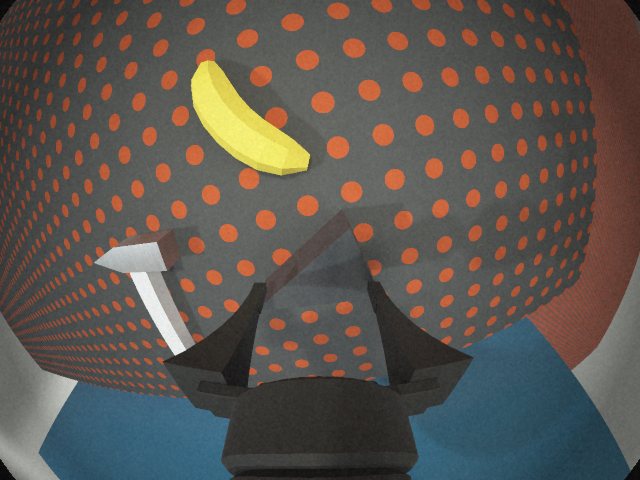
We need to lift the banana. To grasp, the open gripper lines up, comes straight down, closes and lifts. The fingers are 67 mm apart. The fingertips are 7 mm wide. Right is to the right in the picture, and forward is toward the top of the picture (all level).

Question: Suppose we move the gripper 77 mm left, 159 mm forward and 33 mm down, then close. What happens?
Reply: The fingers miss it, and close on air.

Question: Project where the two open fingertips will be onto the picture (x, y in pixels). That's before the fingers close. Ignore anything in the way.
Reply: [167, 67] and [251, 48]

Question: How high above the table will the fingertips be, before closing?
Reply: 12 mm
